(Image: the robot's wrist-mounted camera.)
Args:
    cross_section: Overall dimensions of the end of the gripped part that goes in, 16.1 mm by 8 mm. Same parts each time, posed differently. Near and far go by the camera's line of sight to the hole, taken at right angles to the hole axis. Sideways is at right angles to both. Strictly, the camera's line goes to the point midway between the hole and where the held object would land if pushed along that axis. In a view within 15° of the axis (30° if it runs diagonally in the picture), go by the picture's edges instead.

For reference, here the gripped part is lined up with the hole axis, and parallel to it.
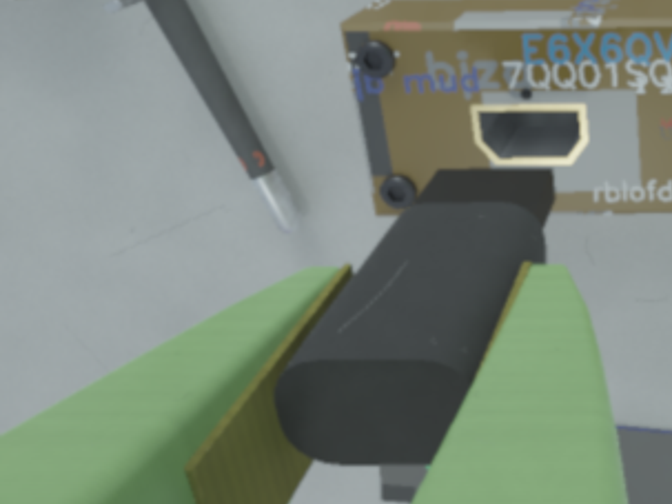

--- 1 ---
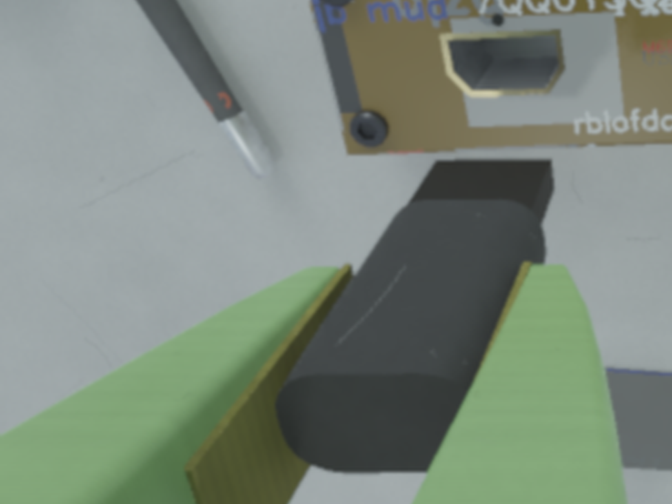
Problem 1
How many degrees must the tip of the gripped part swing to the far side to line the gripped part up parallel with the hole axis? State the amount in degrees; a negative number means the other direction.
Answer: 0
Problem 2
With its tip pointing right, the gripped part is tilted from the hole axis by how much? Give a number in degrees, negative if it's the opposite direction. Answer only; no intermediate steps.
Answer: 0
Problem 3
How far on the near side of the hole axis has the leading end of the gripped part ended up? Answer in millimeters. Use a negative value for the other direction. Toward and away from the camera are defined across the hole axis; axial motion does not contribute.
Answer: -7.8
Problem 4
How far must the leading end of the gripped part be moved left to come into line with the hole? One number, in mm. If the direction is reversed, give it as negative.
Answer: 7.4
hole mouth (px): (505, 64)

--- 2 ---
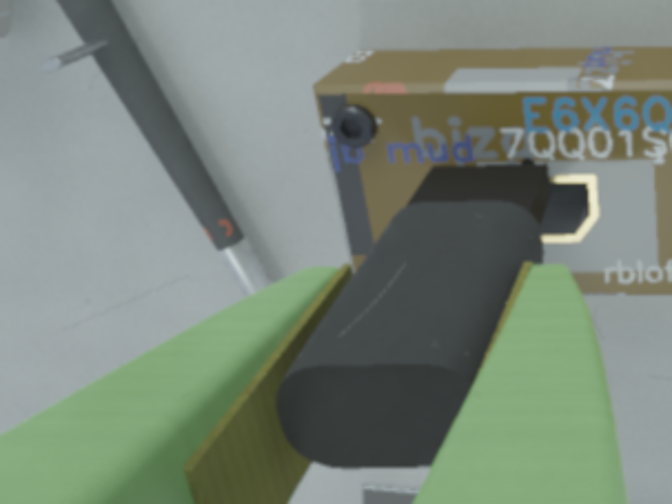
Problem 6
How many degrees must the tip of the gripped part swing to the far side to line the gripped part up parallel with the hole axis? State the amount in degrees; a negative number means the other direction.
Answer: 0
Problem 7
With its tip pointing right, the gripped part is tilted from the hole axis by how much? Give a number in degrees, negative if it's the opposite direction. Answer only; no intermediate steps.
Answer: -1
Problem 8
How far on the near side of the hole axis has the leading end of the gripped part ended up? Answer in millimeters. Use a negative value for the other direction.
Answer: 1.0
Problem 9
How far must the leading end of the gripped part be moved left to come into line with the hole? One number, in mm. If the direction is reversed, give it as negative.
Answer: -6.1
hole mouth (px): (533, 209)

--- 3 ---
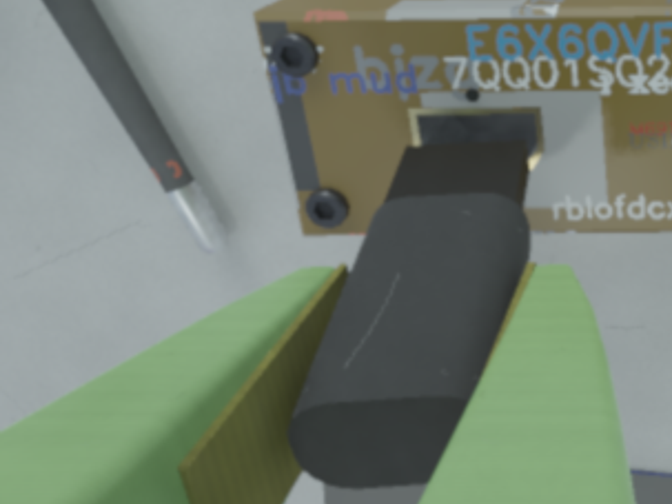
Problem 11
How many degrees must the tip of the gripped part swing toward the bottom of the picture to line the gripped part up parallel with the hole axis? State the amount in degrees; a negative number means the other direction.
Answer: 9
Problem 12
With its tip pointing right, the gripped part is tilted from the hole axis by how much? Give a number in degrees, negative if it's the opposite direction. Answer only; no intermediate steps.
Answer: -5
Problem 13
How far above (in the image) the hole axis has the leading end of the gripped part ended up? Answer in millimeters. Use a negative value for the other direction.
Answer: -1.9
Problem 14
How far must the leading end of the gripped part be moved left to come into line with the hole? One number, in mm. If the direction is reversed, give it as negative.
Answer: -0.2
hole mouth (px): (479, 142)

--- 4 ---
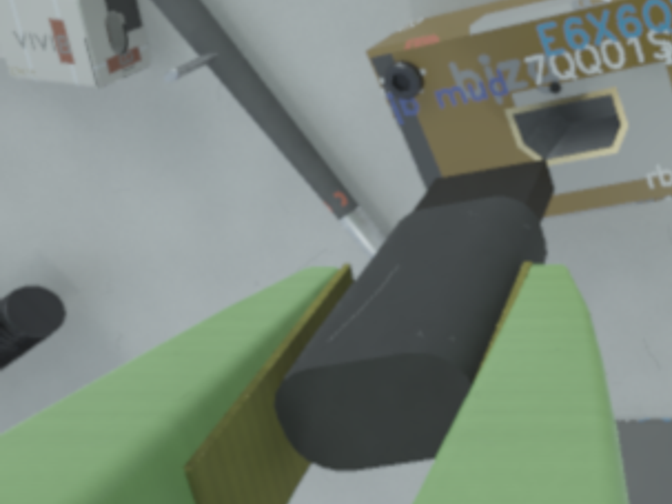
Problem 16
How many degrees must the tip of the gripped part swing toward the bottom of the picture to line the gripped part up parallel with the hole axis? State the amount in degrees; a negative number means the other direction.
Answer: -2
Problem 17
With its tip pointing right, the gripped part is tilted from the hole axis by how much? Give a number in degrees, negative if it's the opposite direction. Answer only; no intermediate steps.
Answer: -7
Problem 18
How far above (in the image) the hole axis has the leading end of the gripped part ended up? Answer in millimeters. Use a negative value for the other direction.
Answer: -3.1
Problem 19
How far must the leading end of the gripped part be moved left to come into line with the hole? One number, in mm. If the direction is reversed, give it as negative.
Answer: -5.7
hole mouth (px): (570, 129)

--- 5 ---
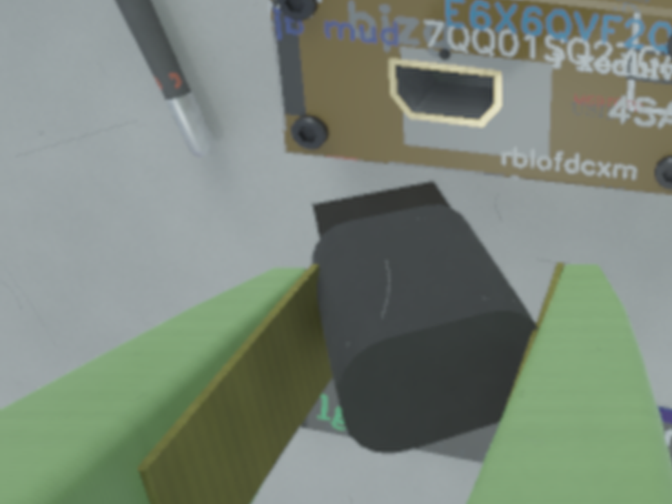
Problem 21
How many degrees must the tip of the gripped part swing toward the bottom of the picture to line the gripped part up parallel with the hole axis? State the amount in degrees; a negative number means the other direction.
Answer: -8
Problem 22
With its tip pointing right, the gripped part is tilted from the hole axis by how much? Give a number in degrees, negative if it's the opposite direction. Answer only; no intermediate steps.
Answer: -28
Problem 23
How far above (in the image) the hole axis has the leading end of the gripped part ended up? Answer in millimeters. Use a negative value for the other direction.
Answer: -5.9
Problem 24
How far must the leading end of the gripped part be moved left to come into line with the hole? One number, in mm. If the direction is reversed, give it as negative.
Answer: -1.0
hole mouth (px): (445, 93)

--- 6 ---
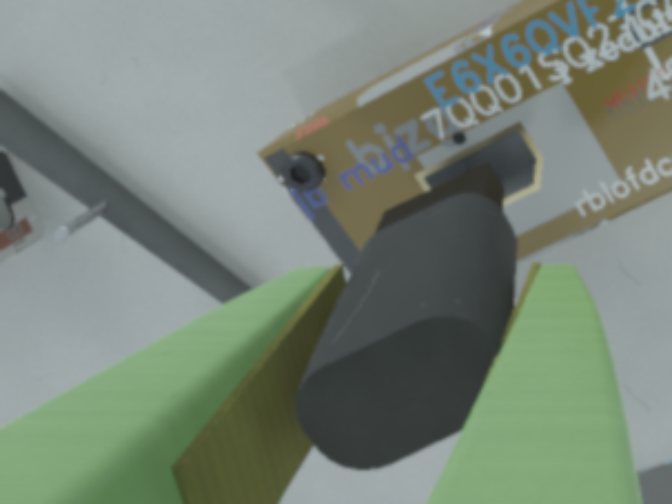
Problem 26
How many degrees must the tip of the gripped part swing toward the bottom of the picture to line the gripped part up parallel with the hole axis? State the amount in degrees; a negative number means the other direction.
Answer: -3
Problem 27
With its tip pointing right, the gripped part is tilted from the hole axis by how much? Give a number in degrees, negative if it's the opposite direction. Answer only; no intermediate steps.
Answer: -11
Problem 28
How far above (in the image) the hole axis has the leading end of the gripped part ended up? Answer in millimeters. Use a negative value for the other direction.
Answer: -1.5
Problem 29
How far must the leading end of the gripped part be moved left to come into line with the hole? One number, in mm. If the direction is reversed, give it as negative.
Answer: -3.2
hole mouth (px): (485, 177)

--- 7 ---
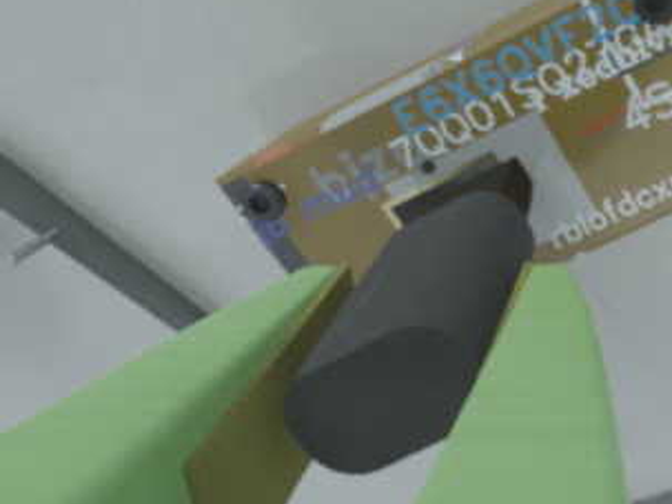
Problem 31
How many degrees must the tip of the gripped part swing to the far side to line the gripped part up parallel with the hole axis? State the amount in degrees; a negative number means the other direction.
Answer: -2
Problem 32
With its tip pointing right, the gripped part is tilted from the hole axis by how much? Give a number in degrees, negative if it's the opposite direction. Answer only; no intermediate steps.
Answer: -1
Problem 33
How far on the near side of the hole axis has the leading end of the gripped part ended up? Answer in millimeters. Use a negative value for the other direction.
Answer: 3.0
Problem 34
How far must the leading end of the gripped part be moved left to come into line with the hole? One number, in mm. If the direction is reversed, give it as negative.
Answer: 2.7
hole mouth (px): (456, 208)
